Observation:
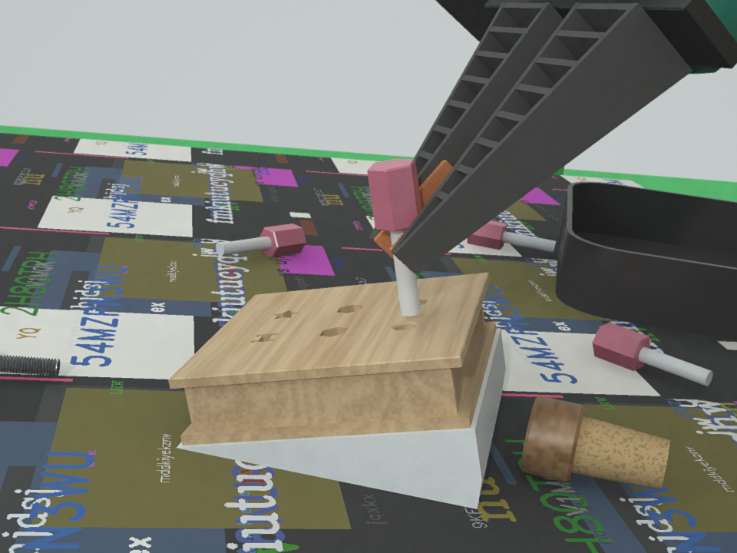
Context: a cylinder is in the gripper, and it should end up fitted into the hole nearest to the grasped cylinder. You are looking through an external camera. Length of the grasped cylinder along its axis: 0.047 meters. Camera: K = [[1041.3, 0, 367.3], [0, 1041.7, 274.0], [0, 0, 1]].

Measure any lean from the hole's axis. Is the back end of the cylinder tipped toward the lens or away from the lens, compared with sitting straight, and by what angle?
Toward the lens, 3°
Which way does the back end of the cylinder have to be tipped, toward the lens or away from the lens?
Away from the lens
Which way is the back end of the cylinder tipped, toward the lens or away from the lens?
Toward the lens
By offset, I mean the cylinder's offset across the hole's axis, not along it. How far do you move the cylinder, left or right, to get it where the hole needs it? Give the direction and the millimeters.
3 mm left
